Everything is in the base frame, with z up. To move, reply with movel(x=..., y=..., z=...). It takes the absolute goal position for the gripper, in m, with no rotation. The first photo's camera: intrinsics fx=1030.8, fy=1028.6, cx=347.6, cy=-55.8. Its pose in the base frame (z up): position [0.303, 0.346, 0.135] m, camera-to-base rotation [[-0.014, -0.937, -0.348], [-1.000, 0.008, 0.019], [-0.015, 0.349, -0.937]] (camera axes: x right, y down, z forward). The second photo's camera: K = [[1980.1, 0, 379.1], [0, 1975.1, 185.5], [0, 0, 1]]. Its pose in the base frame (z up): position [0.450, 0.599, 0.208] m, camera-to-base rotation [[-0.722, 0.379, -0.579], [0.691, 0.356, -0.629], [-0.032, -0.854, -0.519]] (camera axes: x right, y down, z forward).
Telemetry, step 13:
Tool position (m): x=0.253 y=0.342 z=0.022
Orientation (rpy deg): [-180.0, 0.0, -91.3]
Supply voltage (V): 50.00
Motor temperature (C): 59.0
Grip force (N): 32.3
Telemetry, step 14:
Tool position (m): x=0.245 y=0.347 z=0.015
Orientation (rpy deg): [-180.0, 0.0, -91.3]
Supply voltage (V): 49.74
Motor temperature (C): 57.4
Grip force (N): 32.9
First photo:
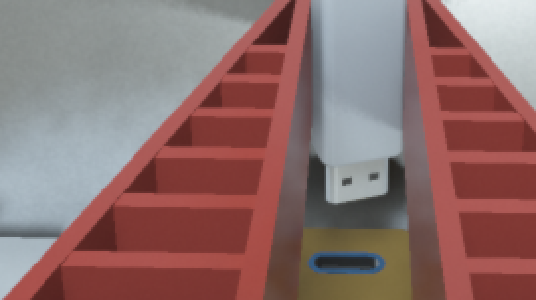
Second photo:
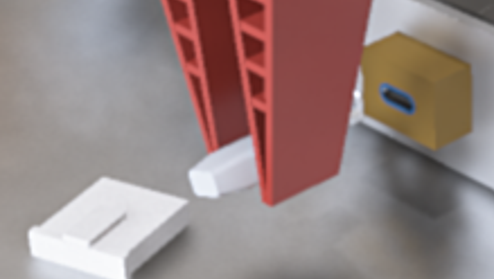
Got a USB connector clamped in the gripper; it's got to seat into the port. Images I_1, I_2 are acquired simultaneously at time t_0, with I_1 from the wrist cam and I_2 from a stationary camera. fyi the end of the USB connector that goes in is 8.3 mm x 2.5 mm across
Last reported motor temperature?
57.4 C

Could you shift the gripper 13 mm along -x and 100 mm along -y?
movel(x=0.232, y=0.247, z=0.015)

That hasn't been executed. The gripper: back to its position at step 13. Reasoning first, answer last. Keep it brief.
Now at x=0.245 y=0.347 z=0.015
Move by x=0.008 y=-0.005 z=0.007
x: 0.245 + 0.008 = 0.253
y: 0.347 - 0.005 = 0.342
z: 0.015 + 0.007 = 0.022
Final answer: movel(x=0.253, y=0.342, z=0.022)
